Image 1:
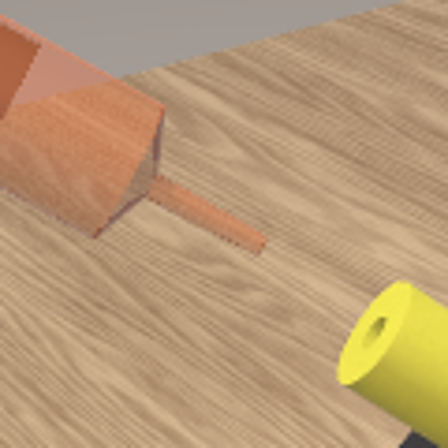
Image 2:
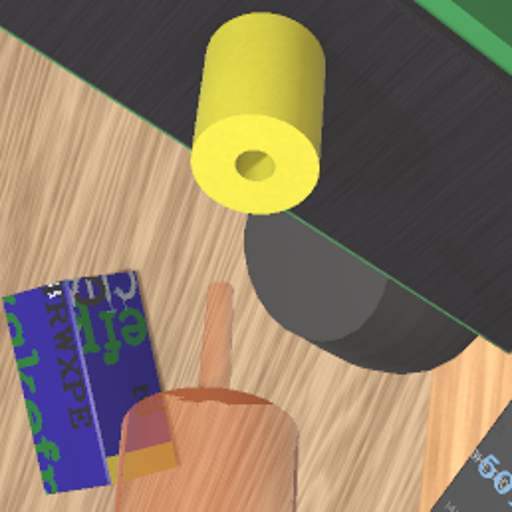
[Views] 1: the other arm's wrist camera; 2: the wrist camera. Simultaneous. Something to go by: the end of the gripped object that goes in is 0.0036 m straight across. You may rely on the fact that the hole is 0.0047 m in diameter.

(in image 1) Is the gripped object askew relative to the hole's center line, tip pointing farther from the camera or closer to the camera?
Closer
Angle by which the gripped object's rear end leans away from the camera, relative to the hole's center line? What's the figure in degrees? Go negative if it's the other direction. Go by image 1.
9
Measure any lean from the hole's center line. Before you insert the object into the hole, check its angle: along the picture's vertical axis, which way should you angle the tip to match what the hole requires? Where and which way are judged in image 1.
Down
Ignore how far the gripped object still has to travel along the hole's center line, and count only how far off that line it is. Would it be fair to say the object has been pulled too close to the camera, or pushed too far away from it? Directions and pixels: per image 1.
pushed
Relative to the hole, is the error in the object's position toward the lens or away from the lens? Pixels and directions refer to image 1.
Away from the lens
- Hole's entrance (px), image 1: [374, 332]
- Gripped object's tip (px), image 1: [262, 246]
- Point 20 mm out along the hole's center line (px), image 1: [244, 247]
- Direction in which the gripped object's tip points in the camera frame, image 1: [0.87, 0.46, 0.17]
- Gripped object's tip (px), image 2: [221, 288]
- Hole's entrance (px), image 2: [255, 165]
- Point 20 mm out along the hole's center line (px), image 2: [242, 286]
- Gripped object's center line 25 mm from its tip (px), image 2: [207, 486]
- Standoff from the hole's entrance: 17.0 mm
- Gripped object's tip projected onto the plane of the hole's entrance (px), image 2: [232, 188]
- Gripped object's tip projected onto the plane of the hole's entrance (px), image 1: [370, 317]
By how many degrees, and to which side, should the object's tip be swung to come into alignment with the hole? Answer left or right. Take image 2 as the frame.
2 degrees, right
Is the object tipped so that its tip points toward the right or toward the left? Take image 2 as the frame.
Its tip points toward the left.
